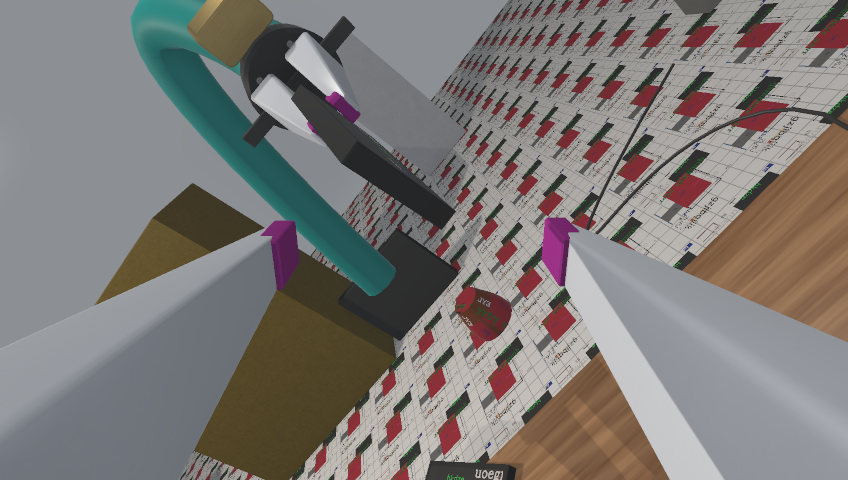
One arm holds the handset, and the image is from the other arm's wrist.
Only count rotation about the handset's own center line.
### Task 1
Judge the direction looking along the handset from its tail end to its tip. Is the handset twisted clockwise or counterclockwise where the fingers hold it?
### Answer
clockwise

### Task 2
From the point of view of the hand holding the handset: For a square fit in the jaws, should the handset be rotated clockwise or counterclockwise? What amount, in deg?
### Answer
5° counterclockwise

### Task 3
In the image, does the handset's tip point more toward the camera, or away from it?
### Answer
toward
